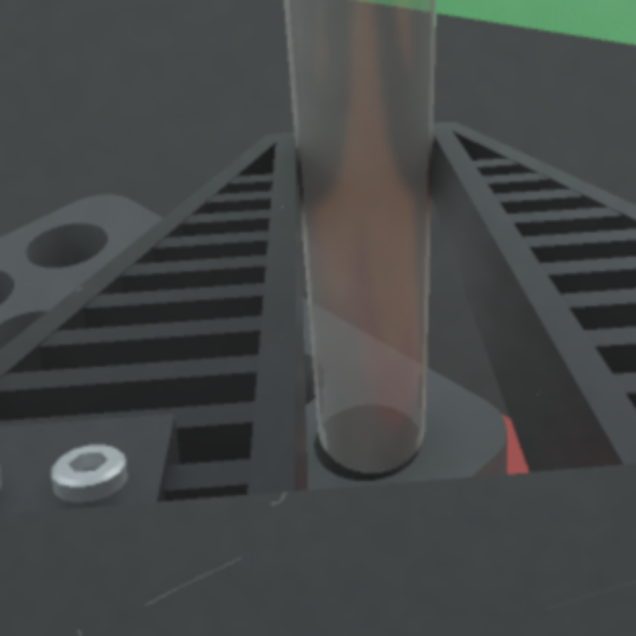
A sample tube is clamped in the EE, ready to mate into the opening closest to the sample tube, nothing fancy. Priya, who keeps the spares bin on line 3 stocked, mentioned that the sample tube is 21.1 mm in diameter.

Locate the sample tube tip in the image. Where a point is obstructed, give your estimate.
(371, 428)

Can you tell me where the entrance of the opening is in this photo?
(367, 441)

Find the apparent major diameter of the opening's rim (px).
107

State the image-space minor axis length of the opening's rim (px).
76

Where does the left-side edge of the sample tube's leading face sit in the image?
(323, 432)

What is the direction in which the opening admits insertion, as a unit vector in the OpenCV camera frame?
[0.07, 0.88, 0.47]

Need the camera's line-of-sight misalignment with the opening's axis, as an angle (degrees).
47

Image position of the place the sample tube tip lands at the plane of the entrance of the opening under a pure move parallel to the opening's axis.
(373, 447)

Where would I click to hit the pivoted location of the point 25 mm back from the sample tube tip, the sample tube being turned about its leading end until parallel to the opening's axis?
(363, 327)

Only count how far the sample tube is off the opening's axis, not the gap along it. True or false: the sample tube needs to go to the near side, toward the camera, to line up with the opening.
False

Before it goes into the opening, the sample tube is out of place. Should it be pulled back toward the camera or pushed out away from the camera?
Pushed out

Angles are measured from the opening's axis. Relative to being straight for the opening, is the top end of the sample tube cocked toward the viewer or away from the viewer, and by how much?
Toward the viewer, 12°

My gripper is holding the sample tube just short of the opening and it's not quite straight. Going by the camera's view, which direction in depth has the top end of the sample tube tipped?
Toward the camera

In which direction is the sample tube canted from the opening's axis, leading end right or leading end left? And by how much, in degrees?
2 degrees left

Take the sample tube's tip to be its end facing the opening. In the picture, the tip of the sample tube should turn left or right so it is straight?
right

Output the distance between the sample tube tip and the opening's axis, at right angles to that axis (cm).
0.20
